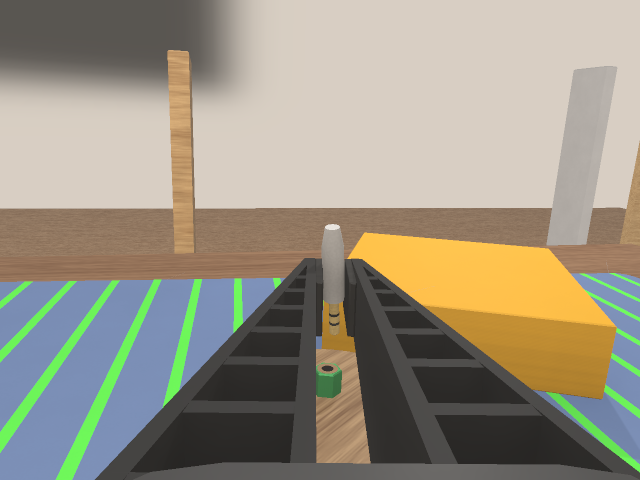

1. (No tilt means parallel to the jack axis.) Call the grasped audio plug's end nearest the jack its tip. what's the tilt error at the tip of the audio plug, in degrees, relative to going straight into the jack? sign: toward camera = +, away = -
-10°

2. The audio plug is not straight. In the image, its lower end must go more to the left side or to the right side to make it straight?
left

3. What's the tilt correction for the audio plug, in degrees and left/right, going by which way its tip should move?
3° left

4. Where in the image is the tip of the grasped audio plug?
(334, 333)

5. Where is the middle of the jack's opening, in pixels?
(327, 368)

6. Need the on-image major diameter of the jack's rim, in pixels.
12

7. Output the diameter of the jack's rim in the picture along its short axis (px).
6

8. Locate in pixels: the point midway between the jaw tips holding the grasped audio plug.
(332, 282)

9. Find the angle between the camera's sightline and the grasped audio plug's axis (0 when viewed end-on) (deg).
55

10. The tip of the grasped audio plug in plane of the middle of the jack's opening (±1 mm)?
No

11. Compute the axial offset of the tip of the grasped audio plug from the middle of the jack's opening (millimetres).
14

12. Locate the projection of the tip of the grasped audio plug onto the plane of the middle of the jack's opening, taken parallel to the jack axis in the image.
(332, 368)
